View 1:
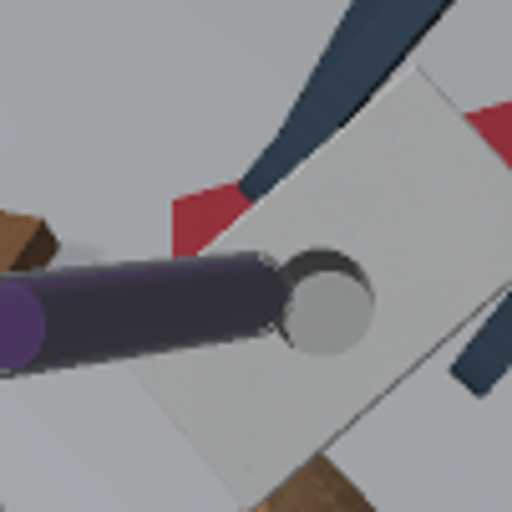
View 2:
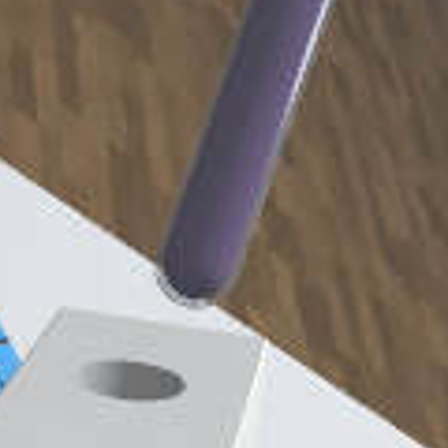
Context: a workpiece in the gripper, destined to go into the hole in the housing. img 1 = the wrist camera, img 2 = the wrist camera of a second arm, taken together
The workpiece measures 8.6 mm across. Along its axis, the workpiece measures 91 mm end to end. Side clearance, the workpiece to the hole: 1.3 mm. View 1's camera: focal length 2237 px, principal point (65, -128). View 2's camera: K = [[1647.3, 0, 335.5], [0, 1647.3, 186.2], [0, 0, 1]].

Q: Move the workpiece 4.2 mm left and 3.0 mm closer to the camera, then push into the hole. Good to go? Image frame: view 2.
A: Not yet. Swing the workpiece's rear end 13° left and 20° closer to the camera, pivoting on its tip. Then make that move, and slide it straight in.
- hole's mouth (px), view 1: (321, 302)
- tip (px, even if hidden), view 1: (269, 292)
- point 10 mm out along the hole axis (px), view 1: (319, 297)
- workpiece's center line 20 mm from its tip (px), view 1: (179, 303)
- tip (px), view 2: (182, 305)
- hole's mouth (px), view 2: (130, 380)
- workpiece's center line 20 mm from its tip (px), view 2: (247, 121)
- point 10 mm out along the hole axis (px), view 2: (141, 285)
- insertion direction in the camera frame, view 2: [-0.14, 0.97, 0.22]
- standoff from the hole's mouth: 7.5 mm
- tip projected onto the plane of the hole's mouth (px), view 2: (173, 374)
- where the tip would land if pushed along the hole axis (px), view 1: (272, 295)
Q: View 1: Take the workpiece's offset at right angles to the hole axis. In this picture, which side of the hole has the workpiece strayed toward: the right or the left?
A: It has strayed toward the left.
